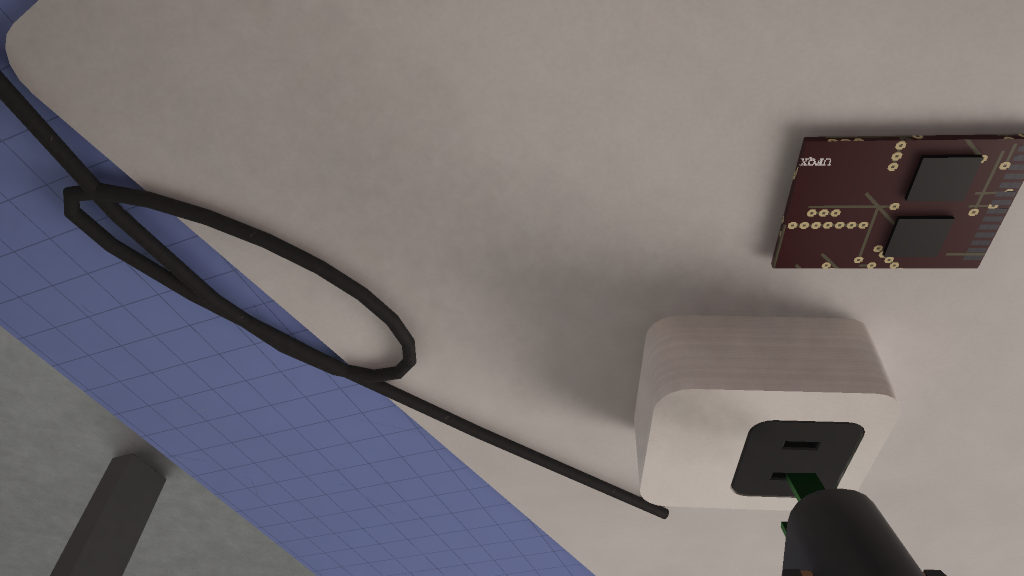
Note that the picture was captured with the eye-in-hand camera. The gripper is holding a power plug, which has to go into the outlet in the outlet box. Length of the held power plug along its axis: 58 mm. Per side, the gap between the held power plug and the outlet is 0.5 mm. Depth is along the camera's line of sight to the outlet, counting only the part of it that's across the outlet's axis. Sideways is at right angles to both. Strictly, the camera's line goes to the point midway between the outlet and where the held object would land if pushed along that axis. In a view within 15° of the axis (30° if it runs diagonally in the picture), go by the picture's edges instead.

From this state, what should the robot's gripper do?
Swing the power plug's back end 9° to the left and 23° further from the camera, pivoting on its leading end. Move the power plug 1.4 mm to the right. Then slide it straight in.
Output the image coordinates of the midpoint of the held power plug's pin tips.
[797, 499]
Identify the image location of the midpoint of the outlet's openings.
[794, 461]
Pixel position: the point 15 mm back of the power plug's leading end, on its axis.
[821, 543]
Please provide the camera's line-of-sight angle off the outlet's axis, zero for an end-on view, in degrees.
58
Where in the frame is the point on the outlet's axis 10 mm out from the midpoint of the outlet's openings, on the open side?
[804, 500]
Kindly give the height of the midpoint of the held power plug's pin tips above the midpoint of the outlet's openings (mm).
9.2
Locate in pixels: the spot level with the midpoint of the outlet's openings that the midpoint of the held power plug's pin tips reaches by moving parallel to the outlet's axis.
[788, 463]
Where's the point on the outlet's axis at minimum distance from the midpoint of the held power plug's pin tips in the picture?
[803, 497]
